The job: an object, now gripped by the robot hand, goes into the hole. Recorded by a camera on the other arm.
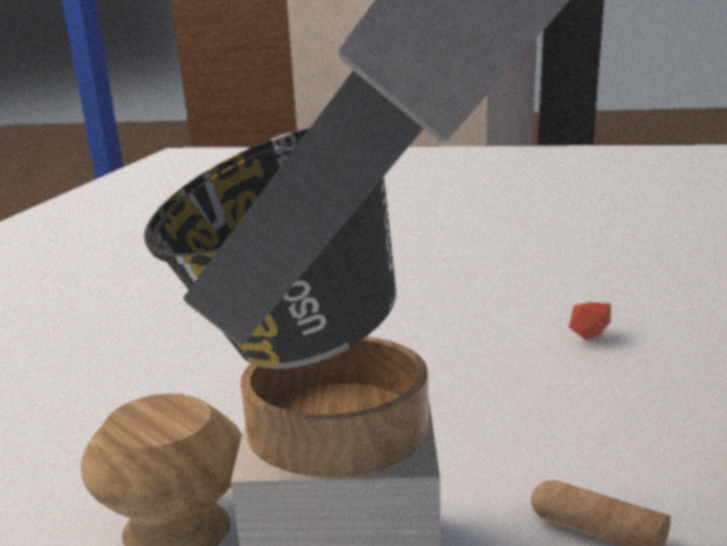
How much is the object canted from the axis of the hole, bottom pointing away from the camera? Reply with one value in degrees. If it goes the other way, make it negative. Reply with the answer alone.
7
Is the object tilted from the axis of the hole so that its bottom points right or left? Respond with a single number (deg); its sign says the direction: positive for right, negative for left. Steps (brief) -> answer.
Bottom at x=314, y=316
30 mm back along its center line: x=272, y=214
If it were straight, that would be at x=305, y=201
The difference has a component of 34.1 px left
At about 4.18 px/mm, that's 34.1 / 4.18 = 8.2 mm
Its upper end leans asin(8.2 / 30) = 16° that way, so its bottom points right
Answer: 16
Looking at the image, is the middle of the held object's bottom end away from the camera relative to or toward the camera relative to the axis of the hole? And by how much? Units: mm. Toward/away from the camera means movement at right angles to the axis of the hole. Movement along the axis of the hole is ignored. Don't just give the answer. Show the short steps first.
Bottom at x=314, y=316, hole at x=332, y=373
Gap along the axis ≈ 22.9 mm
Pushed straight in, it lands at x=320, y=394
Its miss has a component of 20.4 px toward the camera
Scale that way ≈ 1.66 px/mm
Offset = 20.4 / 1.66 = 12.3 mm
Answer: Toward, 12.3 mm
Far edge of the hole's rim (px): x=329, y=339
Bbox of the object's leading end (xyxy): [237, 269, 396, 368]
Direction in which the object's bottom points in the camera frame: [0.39, 0.77, 0.51]
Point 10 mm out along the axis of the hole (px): x=330, y=341
